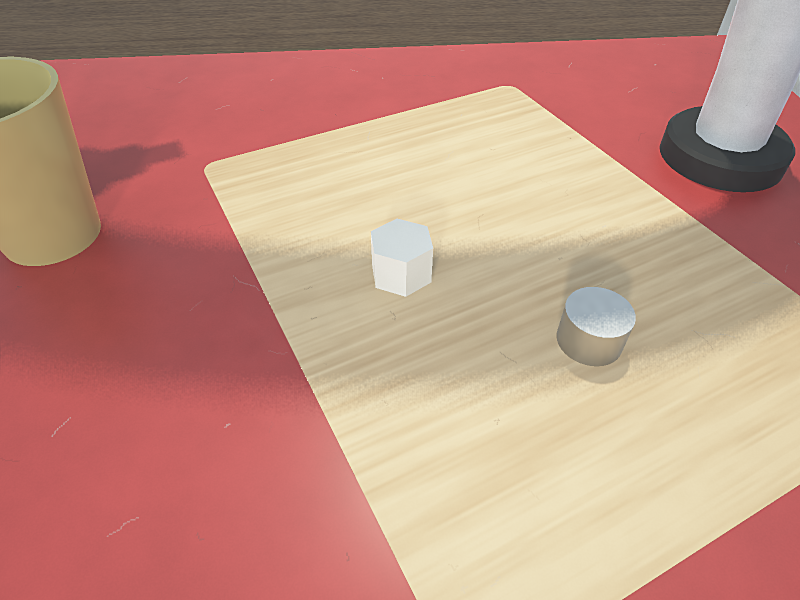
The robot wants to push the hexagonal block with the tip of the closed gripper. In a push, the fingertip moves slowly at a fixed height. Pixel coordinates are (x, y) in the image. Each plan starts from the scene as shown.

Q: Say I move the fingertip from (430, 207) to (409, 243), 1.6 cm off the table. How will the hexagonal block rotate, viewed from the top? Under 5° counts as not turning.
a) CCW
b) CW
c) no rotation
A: c

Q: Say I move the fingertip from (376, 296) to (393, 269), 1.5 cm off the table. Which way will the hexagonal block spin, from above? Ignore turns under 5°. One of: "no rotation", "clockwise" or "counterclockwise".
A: no rotation

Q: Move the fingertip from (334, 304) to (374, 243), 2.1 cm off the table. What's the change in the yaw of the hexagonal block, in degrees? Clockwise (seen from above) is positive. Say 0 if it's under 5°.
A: 27

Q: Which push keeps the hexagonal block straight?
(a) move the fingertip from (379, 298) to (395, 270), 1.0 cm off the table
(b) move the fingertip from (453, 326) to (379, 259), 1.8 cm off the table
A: (a)
